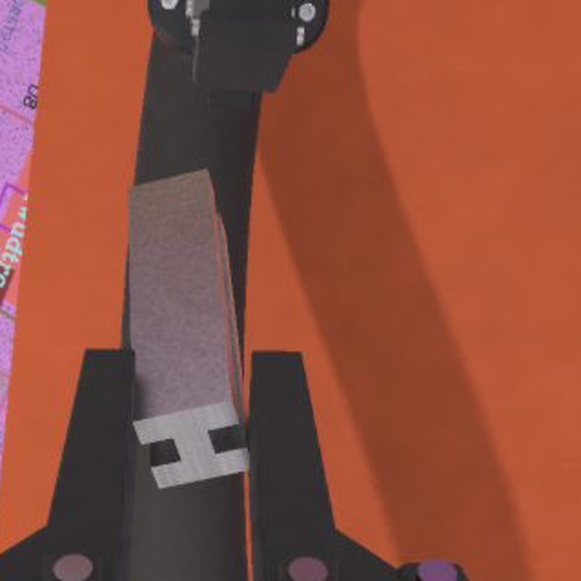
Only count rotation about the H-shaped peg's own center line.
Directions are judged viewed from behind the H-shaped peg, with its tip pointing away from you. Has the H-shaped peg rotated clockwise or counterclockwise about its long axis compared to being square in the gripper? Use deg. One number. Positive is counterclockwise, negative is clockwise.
15
